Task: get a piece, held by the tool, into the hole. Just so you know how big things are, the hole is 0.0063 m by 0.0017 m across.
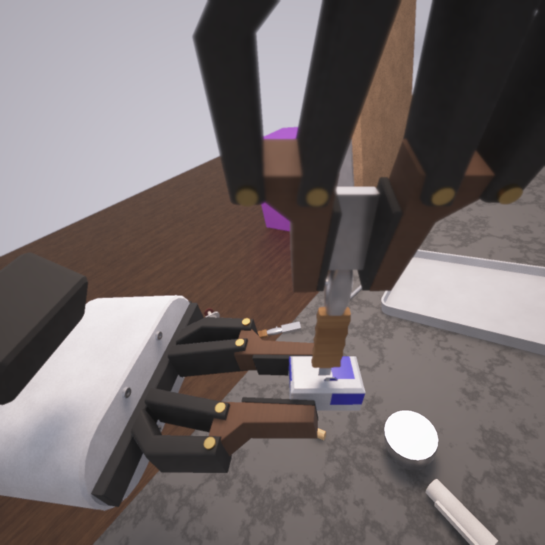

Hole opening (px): [330, 379]
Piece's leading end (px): [323, 374]
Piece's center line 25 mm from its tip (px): [330, 337]
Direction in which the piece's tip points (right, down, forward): [-0.01, 0.79, 0.61]
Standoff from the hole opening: 2.2 mm
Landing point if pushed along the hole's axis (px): [323, 377]
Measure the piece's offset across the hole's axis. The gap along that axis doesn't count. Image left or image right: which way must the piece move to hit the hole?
Image right
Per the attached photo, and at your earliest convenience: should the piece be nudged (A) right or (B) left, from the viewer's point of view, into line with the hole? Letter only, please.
A
